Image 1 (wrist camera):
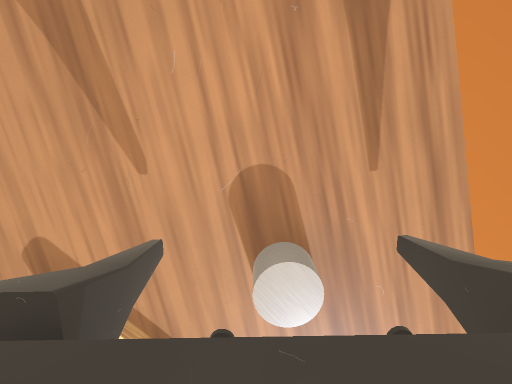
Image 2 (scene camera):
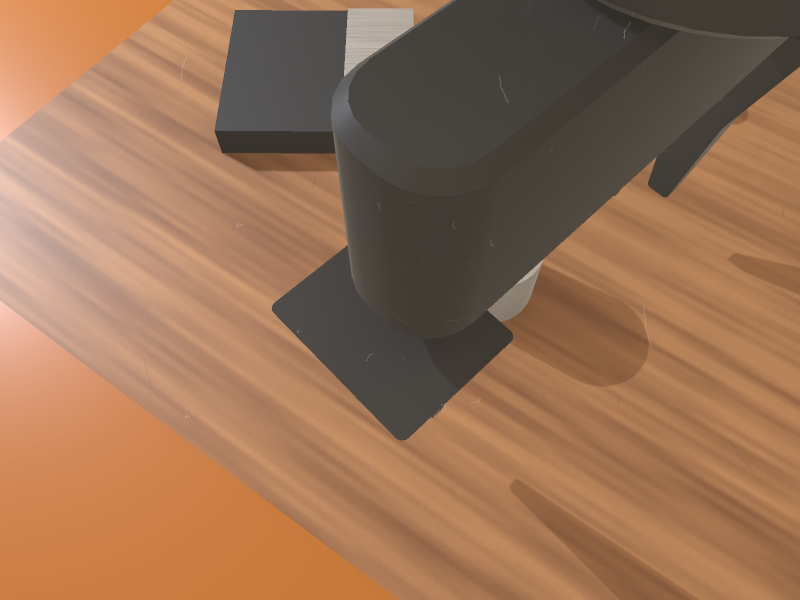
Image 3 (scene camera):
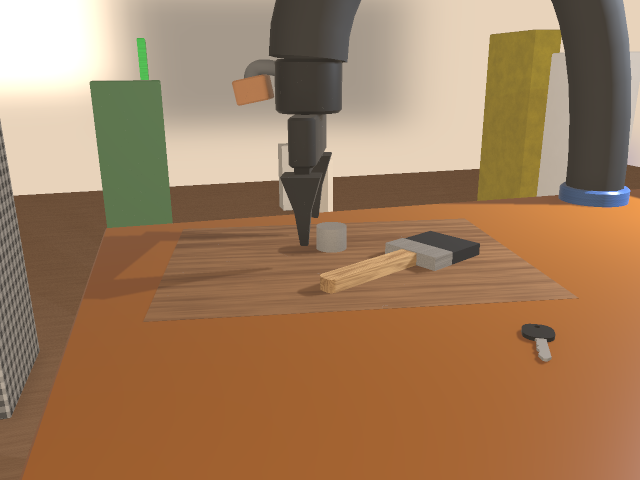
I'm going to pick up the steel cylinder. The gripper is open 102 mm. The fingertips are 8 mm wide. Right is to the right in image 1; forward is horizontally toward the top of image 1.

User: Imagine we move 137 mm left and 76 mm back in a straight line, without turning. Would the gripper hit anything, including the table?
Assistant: Yes.
